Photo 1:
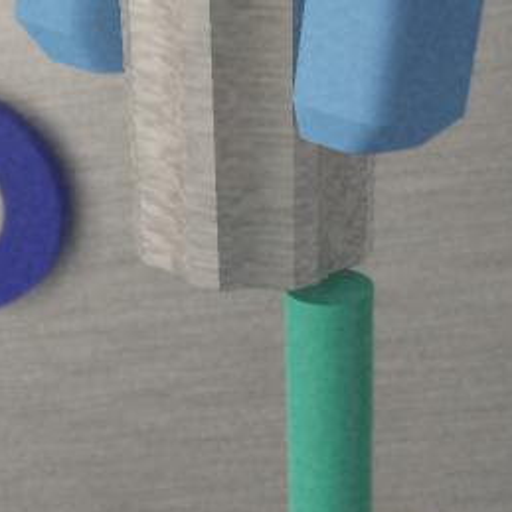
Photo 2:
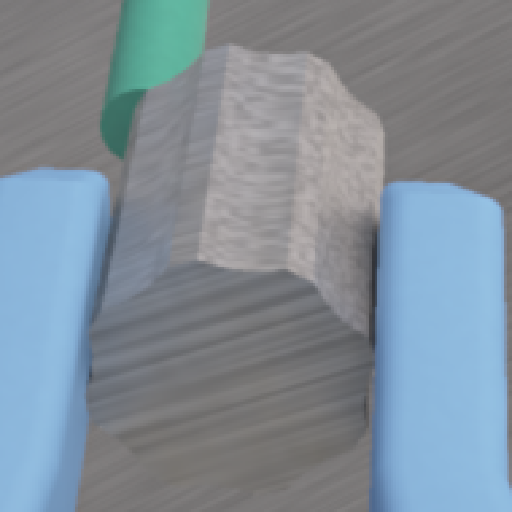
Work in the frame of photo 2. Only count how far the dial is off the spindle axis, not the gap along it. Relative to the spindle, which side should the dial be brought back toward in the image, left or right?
Left
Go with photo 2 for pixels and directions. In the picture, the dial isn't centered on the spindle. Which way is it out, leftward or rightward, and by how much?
Rightward, 6 mm
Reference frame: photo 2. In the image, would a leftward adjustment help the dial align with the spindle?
Yes
